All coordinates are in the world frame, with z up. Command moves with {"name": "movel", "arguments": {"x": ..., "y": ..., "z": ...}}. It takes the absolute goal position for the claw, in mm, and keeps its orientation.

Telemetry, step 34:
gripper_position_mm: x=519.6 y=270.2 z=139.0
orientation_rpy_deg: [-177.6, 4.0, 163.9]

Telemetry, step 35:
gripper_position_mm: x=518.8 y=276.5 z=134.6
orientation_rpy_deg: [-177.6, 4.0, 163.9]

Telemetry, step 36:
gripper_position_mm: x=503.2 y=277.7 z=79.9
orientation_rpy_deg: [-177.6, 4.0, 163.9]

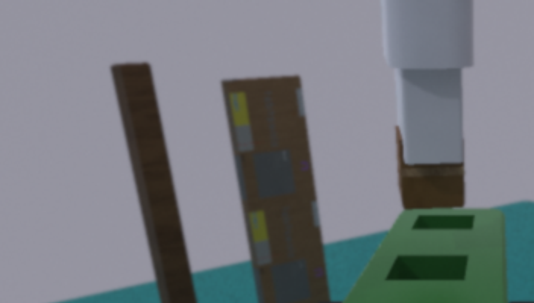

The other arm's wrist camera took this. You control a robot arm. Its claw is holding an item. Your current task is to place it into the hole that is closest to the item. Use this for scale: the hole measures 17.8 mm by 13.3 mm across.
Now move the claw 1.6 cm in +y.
{"name": "movel", "arguments": {"x": 503.2, "y": 293.7, "z": 79.9}}
